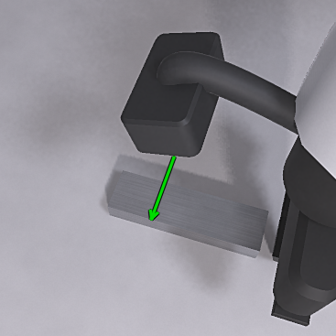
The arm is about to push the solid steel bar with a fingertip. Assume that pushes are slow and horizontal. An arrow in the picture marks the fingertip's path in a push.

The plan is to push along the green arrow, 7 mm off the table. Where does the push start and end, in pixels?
From (173, 157) to (151, 218)

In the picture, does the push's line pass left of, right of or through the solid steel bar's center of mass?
Left of it

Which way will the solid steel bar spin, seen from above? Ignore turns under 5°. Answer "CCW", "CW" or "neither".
CCW
